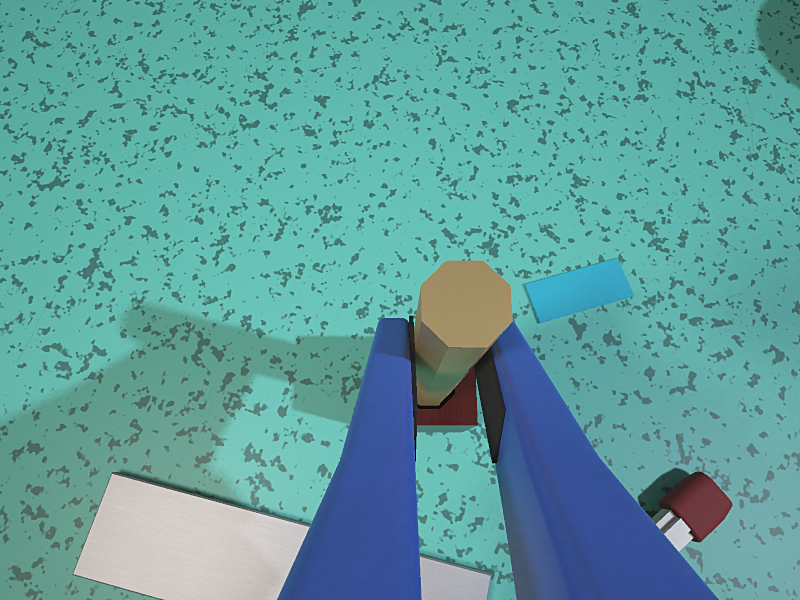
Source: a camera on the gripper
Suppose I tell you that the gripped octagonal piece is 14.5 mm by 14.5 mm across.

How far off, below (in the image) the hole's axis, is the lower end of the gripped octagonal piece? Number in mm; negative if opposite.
0.0

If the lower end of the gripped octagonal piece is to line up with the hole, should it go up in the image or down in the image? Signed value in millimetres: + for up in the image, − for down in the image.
0.0
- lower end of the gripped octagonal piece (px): x=428, y=382
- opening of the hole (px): x=429, y=383
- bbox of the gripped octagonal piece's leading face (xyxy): [406, 360, 450, 405]
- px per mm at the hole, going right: 3.0
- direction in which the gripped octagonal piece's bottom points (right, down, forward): [-0.01, 0.29, 0.96]

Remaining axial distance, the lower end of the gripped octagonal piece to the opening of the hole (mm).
Hard to tell from nearly end-on: roughly 0 to 11 mm. A look from the side would settle it.
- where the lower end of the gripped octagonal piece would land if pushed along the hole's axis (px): x=428, y=382
